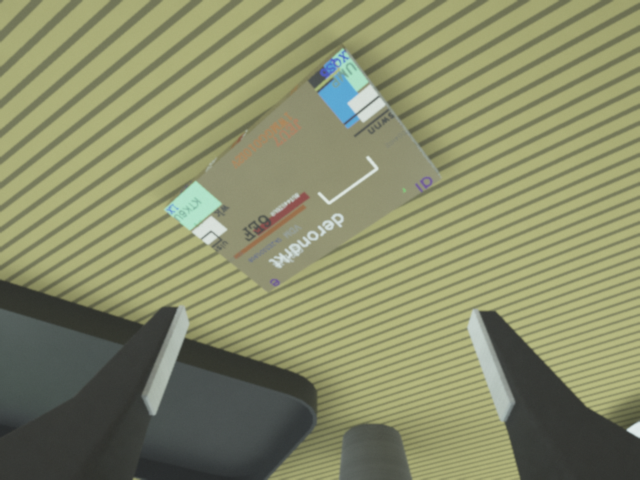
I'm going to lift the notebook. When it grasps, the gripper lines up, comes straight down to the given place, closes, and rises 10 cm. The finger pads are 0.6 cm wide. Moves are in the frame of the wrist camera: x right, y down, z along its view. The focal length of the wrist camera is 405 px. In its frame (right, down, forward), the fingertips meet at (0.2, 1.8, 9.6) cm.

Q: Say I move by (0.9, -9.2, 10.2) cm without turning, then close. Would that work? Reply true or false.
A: false

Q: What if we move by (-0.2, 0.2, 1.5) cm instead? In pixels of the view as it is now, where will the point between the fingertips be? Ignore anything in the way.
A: (317, 311)

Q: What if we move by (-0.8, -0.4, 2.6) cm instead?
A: (298, 285)

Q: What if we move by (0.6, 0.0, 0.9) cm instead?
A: (348, 309)

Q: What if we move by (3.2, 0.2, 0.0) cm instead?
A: (462, 322)

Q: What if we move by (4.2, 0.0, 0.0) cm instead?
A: (503, 316)

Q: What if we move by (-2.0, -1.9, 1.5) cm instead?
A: (253, 236)

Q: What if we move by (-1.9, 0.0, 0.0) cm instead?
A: (248, 316)
